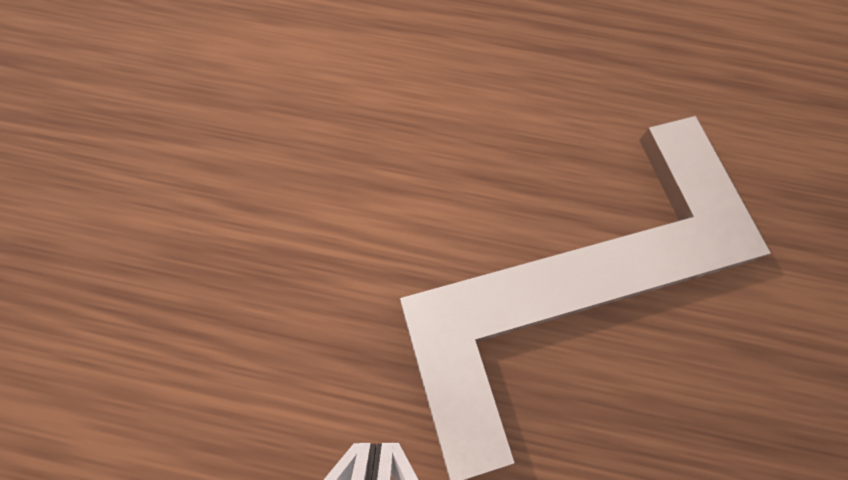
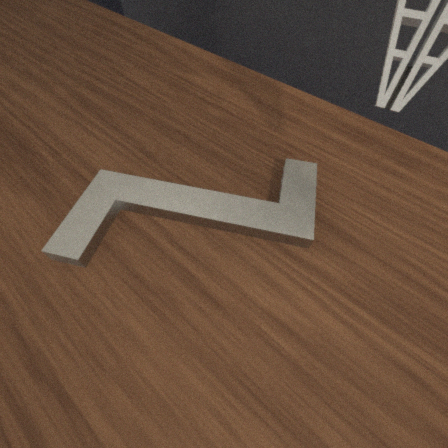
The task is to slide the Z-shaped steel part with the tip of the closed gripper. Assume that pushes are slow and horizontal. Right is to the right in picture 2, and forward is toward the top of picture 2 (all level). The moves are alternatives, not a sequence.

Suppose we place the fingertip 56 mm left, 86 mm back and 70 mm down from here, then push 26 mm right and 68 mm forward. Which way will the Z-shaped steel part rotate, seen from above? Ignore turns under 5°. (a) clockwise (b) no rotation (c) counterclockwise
c

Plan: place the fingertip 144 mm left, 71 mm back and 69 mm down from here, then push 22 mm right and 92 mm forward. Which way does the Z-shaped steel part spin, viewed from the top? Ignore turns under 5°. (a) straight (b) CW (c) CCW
b

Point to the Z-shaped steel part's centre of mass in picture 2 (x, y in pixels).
[198, 206]
